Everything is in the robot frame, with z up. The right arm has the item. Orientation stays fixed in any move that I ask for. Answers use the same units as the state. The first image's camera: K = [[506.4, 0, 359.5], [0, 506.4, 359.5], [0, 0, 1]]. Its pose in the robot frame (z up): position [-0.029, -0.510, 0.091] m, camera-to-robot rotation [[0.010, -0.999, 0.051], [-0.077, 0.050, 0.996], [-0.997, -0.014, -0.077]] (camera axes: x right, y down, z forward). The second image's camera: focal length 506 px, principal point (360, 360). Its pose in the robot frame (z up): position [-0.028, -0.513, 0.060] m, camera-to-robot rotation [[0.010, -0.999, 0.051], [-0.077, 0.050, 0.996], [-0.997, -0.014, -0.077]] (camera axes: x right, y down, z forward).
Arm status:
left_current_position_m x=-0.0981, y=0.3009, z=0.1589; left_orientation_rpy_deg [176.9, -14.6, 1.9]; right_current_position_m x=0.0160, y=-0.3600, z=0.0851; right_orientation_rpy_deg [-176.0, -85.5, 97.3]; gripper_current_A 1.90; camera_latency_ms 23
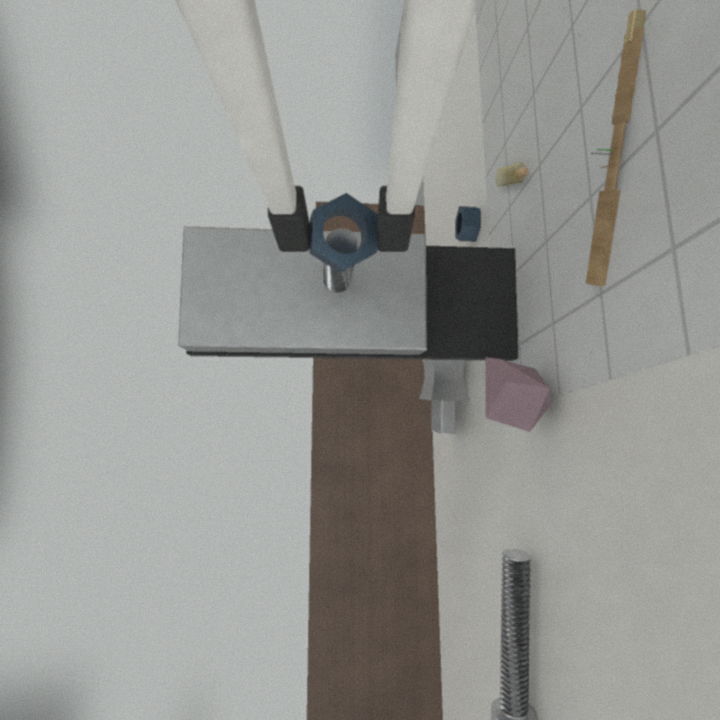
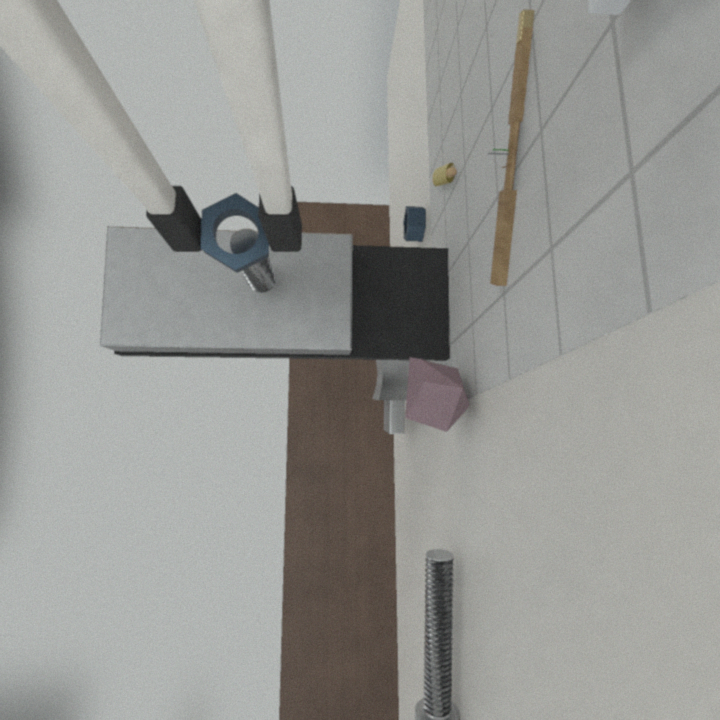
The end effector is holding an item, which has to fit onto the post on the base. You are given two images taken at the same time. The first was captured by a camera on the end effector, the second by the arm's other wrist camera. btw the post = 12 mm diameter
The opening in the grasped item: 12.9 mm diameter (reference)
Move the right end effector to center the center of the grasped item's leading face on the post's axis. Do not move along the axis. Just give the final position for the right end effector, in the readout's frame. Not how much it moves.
x=0.0180, y=-0.3599, z=0.0843
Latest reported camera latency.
23 ms
